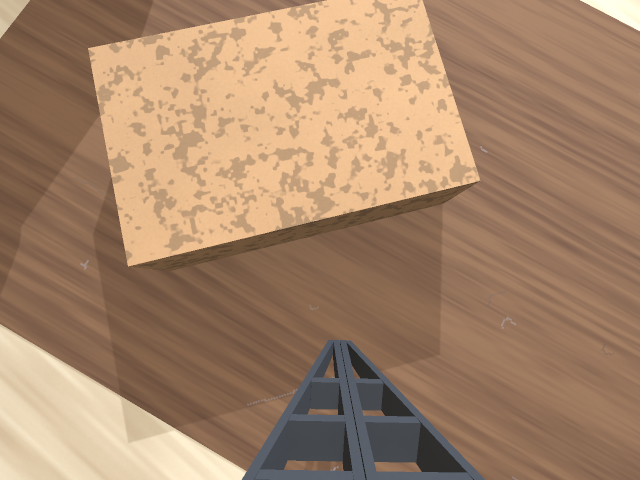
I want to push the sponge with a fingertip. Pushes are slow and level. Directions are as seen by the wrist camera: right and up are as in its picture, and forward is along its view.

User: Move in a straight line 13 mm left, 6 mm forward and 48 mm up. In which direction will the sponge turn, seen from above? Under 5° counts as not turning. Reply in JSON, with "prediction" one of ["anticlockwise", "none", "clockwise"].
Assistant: {"prediction": "none"}

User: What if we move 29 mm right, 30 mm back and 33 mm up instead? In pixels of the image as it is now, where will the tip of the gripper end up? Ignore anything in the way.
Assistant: (478, 239)

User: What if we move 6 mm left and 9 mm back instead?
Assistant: (321, 357)
